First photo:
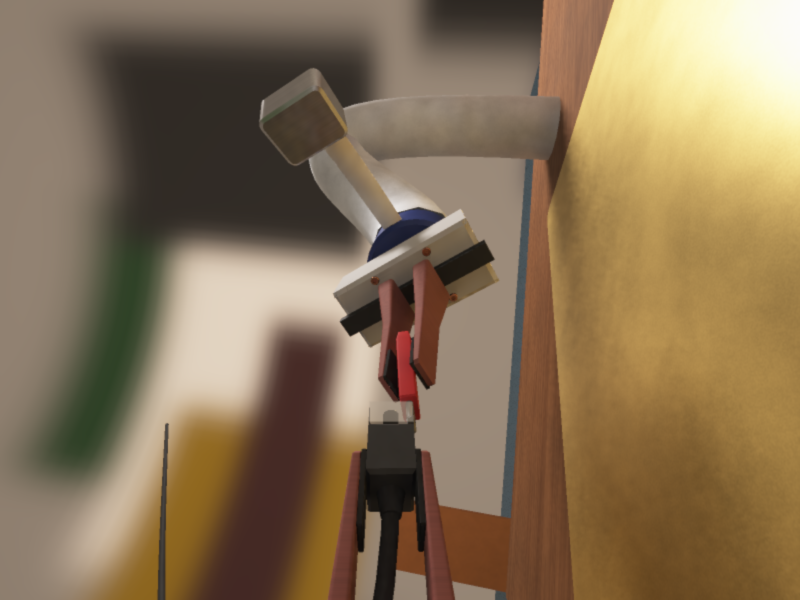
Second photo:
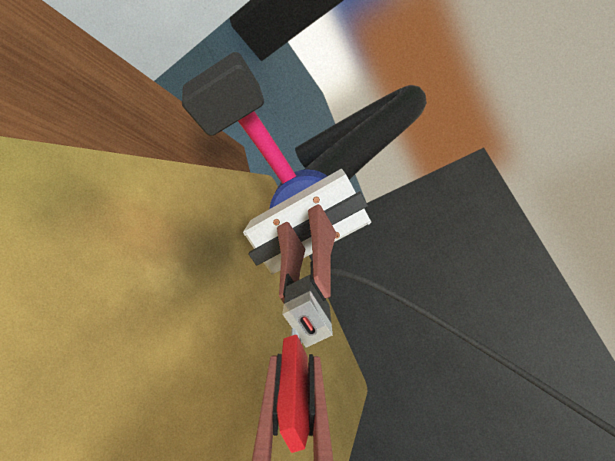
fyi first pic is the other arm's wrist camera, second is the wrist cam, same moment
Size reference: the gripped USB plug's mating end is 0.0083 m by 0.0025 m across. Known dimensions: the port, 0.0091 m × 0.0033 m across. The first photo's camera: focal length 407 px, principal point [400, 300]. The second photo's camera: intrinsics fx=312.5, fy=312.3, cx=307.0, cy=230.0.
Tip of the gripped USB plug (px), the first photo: [411, 425]
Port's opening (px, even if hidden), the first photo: [390, 421]
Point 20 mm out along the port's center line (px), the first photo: [390, 377]
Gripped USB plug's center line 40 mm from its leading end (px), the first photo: [405, 346]
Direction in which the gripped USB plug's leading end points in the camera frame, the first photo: [0.04, 0.52, -0.85]
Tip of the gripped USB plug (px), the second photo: [296, 336]
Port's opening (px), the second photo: [307, 325]
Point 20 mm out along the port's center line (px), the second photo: [307, 361]
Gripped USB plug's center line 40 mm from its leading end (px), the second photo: [293, 425]
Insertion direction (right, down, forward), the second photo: [0.01, -0.32, 0.95]
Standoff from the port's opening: 0.2 mm
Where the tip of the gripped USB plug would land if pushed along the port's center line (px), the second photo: [296, 335]
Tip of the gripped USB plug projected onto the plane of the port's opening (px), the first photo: [411, 426]

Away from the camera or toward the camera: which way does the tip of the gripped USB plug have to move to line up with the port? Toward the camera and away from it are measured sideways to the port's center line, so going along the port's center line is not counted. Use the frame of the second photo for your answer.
Toward

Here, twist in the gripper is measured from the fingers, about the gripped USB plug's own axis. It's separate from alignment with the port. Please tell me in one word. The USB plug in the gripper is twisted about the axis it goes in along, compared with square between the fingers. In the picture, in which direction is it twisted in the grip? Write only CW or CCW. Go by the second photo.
CCW

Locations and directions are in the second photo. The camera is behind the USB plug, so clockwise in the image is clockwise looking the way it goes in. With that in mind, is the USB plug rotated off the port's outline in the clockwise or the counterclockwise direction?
It's rotated off in the clockwise direction.

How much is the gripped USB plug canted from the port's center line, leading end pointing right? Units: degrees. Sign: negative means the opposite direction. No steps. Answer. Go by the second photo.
-1

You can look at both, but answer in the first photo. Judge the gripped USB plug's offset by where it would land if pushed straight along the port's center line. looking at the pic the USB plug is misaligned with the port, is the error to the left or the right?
to the right
